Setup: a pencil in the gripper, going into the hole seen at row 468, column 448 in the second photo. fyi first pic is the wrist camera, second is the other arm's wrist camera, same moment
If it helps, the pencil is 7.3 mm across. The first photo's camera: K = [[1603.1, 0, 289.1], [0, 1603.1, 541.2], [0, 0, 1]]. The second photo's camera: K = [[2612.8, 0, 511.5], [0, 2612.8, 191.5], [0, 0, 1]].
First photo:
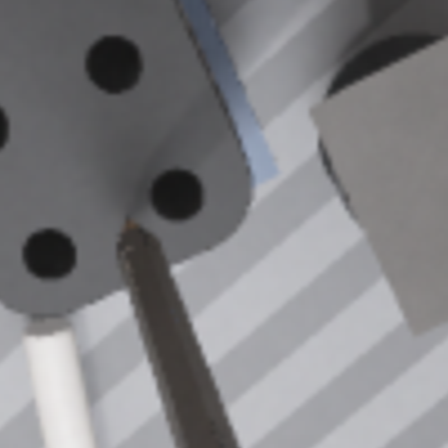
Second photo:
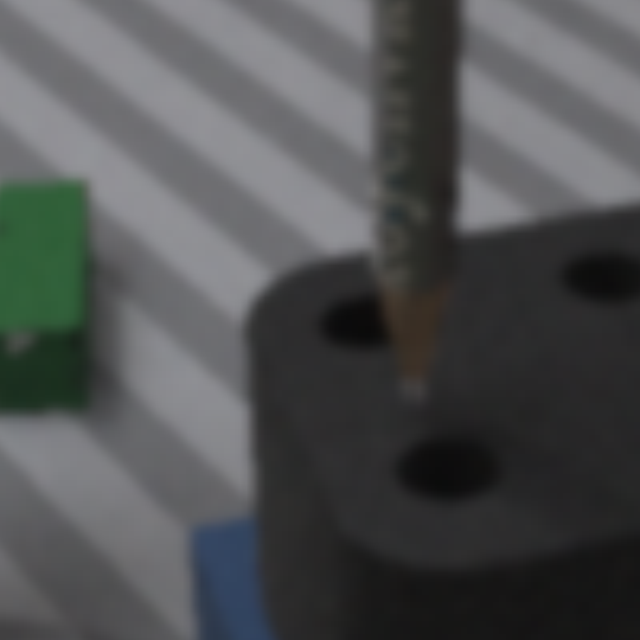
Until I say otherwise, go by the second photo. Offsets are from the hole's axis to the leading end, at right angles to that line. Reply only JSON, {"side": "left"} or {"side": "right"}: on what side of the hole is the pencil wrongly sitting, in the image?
{"side": "left"}
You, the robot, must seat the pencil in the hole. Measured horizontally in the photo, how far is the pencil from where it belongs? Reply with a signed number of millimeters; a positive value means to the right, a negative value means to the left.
-3 mm
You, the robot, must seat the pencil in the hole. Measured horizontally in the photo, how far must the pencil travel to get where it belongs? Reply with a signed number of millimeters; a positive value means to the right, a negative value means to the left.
+3 mm
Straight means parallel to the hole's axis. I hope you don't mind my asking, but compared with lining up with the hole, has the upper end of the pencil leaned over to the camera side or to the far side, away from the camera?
Camera side
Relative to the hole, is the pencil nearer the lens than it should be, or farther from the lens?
Farther
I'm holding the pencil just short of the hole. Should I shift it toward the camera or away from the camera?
I should shift it toward the camera.
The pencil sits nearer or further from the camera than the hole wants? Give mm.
Further, 9 mm.
